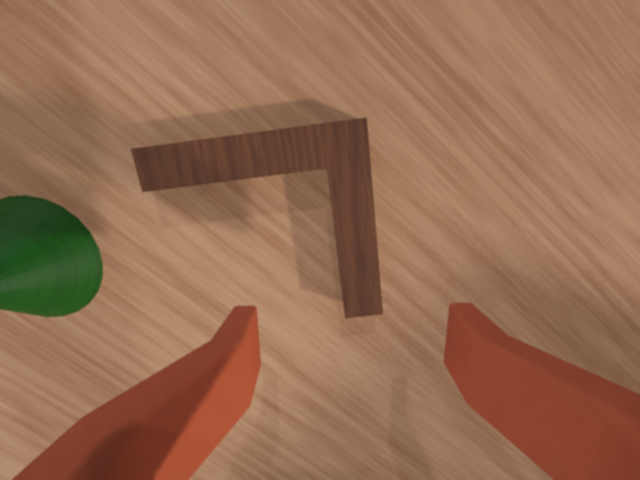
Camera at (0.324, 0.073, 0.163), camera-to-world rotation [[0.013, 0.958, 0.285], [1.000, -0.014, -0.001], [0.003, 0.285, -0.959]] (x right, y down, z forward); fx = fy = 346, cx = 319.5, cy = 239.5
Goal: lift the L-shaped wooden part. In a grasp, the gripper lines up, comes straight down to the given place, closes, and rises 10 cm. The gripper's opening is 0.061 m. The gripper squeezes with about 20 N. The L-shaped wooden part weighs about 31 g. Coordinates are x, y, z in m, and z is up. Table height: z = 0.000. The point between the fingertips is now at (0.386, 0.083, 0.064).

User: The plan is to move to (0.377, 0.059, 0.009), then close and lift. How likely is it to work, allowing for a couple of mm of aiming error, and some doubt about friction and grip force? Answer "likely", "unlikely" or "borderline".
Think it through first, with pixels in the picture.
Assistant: Open fingertips: (226, 256) and (355, 254)
Their height above the table: 0.009 m
Way in: a finger hits the L-shaped wooden part at (371, 283).
Answer: unlikely
